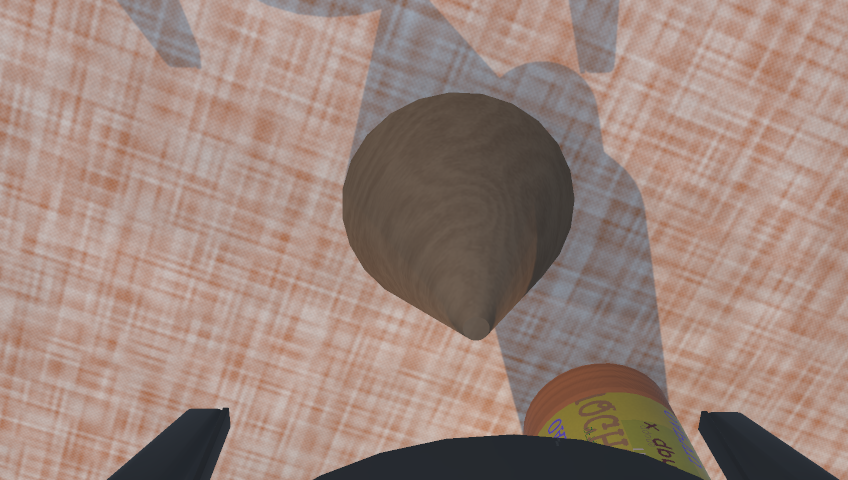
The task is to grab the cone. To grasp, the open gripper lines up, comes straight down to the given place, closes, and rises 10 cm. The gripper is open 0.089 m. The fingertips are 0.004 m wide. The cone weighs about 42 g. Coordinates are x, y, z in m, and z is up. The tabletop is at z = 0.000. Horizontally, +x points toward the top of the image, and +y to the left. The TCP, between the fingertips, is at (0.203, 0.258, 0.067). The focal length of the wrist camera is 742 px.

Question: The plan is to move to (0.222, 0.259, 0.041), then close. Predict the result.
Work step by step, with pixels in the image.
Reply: Open fingertips: (243, 271) and (663, 275)
Their height above the table: 0.041 m
Way in: clear.
The fingers overlap it by 0.024 m from their tips.
Width at the pads: 0.025 m
Once gripped, the pads press on it about 25° from head-on.
Weight: about 42 g
Center of mass: (461, 233), 0.001 m horizontally from the middle of where it's gripped
The pads can hold that.
Answer: It's held firmly, and lifts cleanly.

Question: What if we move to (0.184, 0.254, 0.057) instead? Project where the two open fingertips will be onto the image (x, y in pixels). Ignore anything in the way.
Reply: (269, 462) and (689, 464)

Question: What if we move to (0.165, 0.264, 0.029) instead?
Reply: (255, 456) and (604, 458)

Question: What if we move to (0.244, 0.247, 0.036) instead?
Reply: (295, 162) and (724, 166)
